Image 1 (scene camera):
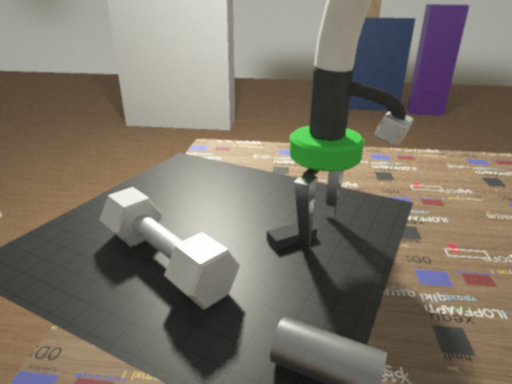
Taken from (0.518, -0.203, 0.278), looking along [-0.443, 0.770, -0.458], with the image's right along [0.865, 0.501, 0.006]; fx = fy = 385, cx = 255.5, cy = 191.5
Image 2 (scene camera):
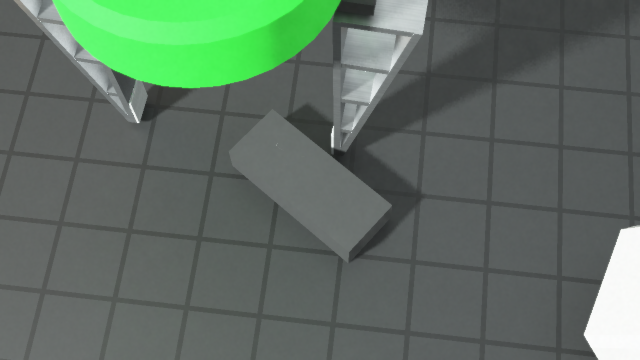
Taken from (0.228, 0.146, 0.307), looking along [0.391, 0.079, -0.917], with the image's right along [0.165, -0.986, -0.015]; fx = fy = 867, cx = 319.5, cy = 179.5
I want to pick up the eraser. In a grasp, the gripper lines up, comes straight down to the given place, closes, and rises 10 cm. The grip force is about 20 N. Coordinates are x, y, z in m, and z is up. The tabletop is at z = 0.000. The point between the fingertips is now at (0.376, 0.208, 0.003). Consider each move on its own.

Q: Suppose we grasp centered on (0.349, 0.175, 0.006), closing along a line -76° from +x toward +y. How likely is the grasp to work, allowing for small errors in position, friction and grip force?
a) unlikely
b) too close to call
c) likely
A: c

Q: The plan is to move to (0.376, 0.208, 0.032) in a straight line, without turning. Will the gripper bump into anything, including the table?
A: No.

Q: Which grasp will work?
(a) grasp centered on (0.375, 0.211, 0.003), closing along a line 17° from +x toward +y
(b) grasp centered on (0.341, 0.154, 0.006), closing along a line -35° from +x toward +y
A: (b)
